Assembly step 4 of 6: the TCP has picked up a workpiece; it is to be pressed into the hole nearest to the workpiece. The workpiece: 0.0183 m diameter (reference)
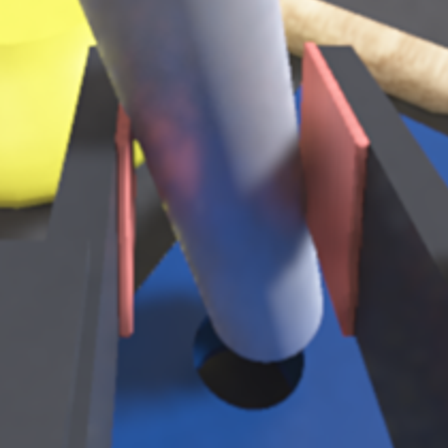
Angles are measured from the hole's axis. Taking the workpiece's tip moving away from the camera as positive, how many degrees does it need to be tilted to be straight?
-11°
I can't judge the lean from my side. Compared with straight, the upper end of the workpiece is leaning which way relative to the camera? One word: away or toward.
toward
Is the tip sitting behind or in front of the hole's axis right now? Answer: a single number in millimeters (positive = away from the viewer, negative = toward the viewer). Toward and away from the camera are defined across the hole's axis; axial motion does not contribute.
3.3
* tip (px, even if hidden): (265, 304)
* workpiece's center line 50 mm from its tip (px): (221, 146)
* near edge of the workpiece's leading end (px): (260, 354)
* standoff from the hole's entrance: 10.1 mm
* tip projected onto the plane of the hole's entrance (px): (260, 335)
